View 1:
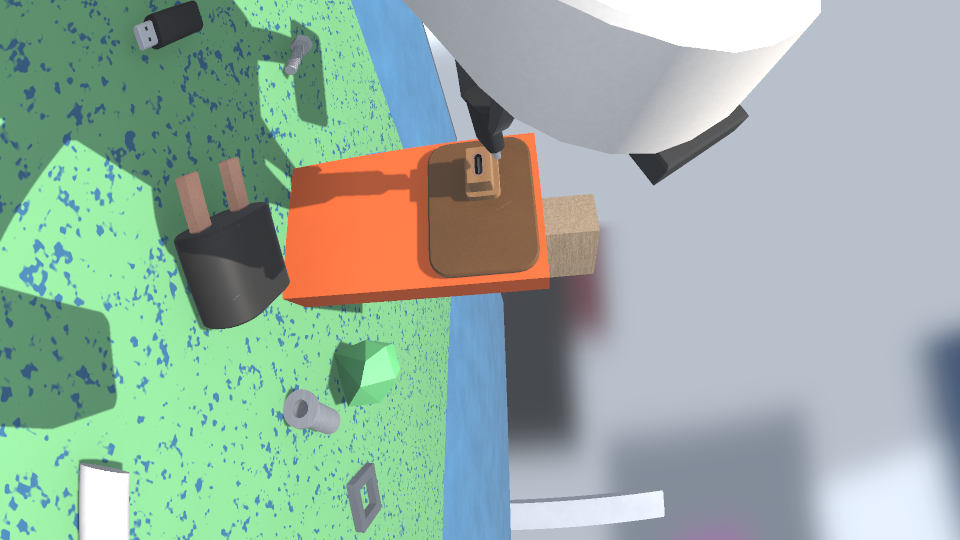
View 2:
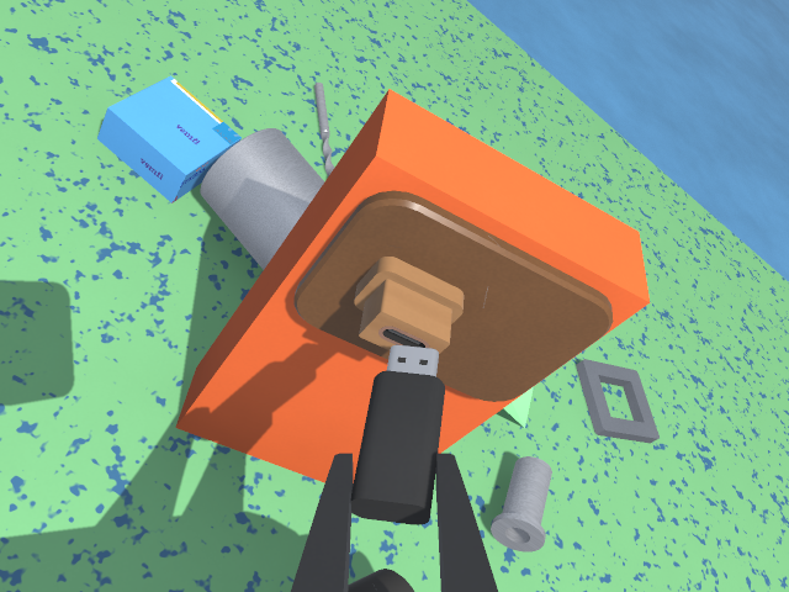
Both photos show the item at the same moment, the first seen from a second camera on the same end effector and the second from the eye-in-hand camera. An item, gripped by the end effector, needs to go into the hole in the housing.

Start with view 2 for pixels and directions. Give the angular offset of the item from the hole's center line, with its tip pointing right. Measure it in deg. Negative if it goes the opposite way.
+2
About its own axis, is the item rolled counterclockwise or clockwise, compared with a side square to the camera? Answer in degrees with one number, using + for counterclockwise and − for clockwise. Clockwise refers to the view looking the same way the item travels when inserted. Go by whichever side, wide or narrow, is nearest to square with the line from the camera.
+5
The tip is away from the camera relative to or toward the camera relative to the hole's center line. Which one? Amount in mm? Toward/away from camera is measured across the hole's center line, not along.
Toward, 6 mm
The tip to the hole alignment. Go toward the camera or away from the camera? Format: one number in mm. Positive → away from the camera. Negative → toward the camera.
+6
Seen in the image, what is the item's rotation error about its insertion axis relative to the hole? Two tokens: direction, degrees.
anticlockwise 31
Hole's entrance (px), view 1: (478, 164)
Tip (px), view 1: (493, 151)
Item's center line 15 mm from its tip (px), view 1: (487, 127)
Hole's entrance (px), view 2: (404, 339)
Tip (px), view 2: (414, 350)
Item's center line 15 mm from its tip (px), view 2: (403, 424)
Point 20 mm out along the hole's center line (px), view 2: (392, 435)
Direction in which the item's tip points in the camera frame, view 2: [0.14, -0.73, 0.67]
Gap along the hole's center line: 7 mm
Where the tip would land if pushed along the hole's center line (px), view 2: (418, 320)
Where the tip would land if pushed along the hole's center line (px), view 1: (495, 160)
